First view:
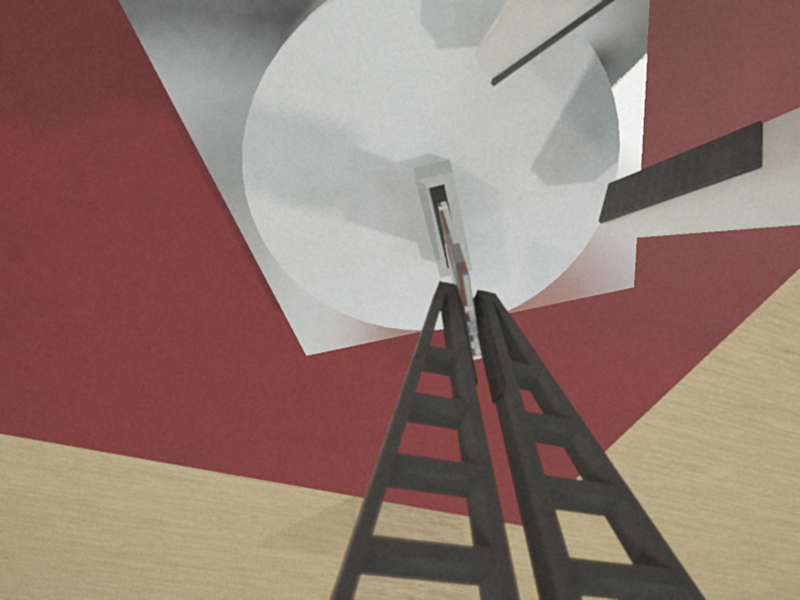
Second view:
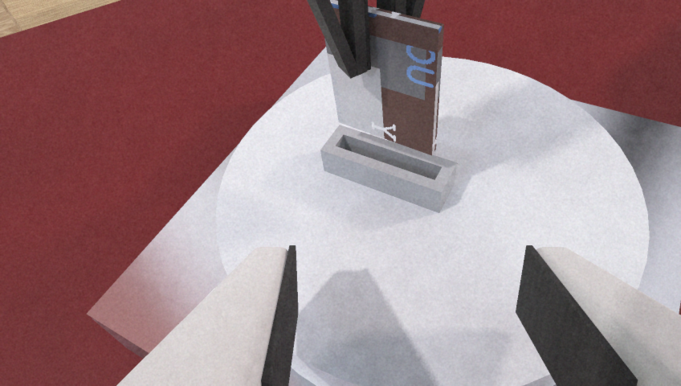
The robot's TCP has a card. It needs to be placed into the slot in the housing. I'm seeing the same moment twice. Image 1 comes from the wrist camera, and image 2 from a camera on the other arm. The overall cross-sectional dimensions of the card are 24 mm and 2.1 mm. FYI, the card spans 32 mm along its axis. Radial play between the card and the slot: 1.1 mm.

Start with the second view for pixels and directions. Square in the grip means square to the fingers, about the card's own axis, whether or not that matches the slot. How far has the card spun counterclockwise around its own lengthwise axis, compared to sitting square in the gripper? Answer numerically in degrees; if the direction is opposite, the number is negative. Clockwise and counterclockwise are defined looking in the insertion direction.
28
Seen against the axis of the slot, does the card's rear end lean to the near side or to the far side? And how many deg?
Near side, 2°
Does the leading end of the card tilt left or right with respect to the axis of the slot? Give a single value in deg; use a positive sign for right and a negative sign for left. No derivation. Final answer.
1
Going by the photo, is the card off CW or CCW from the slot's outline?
It's off 2° CW.
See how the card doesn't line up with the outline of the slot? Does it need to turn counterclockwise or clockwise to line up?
counterclockwise
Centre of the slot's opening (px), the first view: [445, 228]
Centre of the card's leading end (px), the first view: [448, 242]
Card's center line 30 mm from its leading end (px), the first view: [469, 314]
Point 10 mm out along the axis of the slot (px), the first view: [449, 248]
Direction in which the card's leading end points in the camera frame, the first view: [-0.07, -0.61, 0.79]
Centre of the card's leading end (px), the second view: [385, 135]
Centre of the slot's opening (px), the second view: [386, 156]
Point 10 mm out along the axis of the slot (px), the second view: [386, 125]
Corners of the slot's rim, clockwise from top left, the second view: [343, 134], [442, 167], [434, 180], [335, 145]
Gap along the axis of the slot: 6.8 mm
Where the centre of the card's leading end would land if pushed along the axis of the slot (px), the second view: [386, 155]
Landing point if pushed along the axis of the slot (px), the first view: [446, 229]
